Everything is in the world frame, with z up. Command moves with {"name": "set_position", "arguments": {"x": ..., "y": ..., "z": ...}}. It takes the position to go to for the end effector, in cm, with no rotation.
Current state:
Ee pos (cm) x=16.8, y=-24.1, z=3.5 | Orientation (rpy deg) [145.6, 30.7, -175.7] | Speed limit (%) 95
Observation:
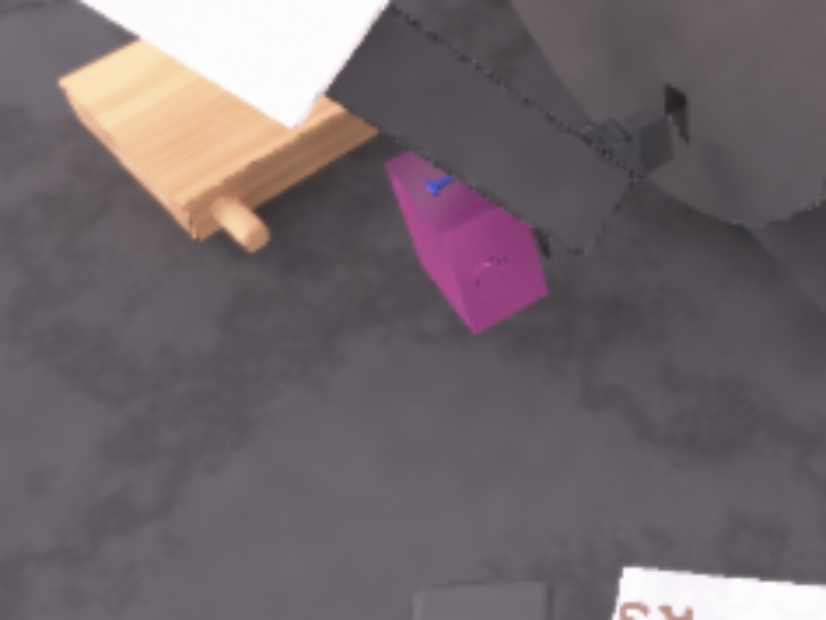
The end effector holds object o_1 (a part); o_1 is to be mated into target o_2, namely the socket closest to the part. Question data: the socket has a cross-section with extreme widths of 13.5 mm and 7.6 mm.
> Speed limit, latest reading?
95%

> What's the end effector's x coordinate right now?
16.8 cm
